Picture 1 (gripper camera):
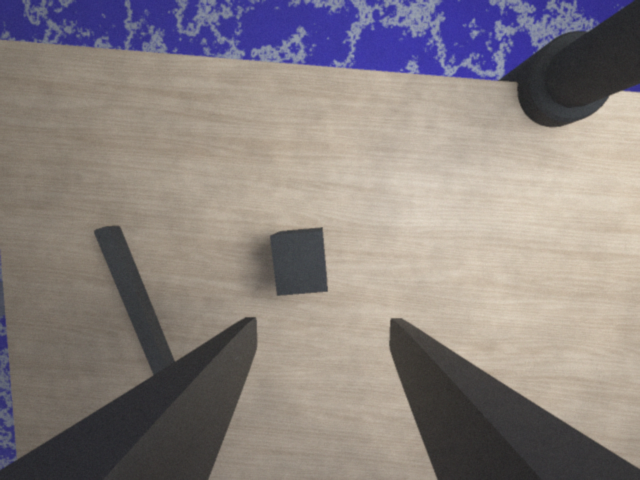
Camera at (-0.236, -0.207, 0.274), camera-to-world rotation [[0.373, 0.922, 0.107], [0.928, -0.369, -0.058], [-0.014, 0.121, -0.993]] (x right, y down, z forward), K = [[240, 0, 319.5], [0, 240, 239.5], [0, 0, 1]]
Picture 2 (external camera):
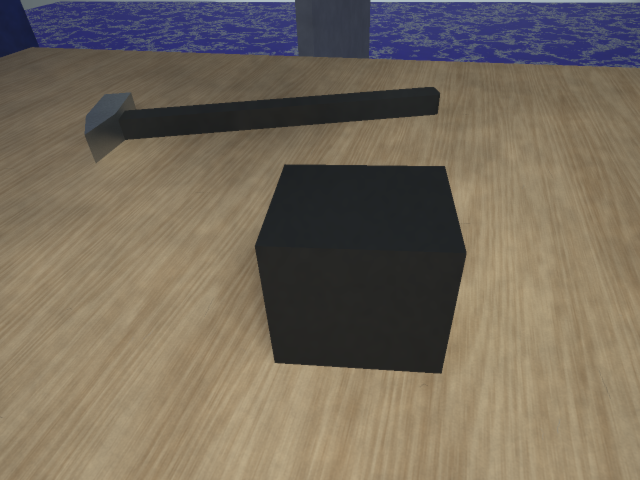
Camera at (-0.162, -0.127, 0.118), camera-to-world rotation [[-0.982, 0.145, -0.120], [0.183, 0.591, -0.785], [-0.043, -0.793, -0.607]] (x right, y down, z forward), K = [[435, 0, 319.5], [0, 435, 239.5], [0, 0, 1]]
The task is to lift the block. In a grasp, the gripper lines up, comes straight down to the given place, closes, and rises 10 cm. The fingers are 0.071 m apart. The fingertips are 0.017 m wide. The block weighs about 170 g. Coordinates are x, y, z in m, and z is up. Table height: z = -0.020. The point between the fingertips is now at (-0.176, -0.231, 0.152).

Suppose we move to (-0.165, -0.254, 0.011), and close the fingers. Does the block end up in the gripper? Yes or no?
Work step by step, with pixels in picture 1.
Open fingertips: (276, 284) and (339, 284)
Their height above the table: 0.031 m
Way in: clear.
The fingers overlap it by 0.026 m from their tips.
Width at the pads: 0.053 m
Once gripped, the pads press on it head-on.
Weight: about 170 g
Center of mass: (301, 258), 0.029 m horizontally from the middle of where it's gripped
The pads can hold that.
Answer: Yes

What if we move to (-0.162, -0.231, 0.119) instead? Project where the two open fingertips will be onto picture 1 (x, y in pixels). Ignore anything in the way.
(278, 325) and (383, 326)

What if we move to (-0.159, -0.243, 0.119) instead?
(264, 335) and (368, 335)

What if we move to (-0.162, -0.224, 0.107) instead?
(289, 313) and (387, 314)

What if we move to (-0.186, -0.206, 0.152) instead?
(293, 297) and (428, 297)

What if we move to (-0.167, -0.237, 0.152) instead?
(253, 349) and (384, 351)

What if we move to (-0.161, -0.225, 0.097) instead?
(291, 309) and (384, 310)

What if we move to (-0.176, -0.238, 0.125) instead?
(257, 315) and (367, 316)

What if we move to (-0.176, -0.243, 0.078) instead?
(267, 293) and (352, 293)
